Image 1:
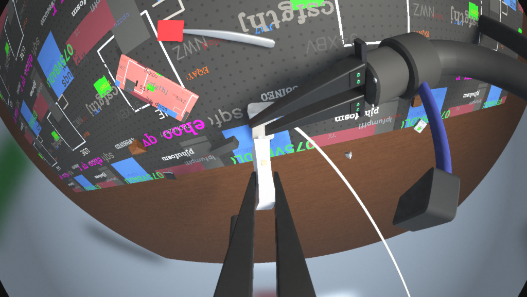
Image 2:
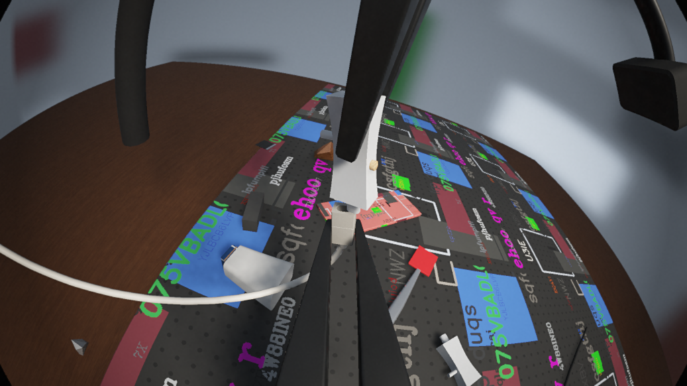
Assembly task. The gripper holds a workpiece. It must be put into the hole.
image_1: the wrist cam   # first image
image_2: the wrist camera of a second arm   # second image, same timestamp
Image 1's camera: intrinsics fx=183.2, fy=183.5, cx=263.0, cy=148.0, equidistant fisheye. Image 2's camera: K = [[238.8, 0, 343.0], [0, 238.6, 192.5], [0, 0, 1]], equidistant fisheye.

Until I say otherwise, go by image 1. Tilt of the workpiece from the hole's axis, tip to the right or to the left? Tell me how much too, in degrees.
left, 3°

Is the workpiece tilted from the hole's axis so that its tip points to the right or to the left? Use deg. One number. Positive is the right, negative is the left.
-3

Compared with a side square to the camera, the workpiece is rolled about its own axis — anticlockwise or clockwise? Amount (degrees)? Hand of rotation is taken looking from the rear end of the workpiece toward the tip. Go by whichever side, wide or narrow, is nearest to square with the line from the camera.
Can't tell exactly from this view: somewhere between 21° clockwise and 27° anticlockwise. I'd look again from closer, or from another side.

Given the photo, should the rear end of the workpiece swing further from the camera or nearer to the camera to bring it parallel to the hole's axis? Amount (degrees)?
nearer, 1°

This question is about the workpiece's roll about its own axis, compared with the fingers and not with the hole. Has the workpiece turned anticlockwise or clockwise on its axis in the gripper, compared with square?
clockwise

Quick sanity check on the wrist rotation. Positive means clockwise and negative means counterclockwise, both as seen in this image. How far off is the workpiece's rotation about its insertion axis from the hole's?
21°

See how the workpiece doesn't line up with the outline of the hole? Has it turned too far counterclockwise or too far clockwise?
clockwise

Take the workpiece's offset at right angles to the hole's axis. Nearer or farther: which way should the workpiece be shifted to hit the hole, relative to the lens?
Farther
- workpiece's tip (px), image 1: (259, 138)
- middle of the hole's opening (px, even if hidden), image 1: (259, 141)
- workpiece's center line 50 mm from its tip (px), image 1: (264, 191)
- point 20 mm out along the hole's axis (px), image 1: (259, 160)
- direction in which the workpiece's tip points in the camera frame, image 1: [-0.09, -0.84, 0.54]
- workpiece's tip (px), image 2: (353, 210)
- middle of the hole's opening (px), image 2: (344, 208)
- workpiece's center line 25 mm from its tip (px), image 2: (354, 170)
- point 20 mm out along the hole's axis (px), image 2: (345, 176)
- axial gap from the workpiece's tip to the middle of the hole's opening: 0.3 mm
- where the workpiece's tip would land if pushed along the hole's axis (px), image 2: (353, 210)
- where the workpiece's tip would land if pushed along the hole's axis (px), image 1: (259, 137)
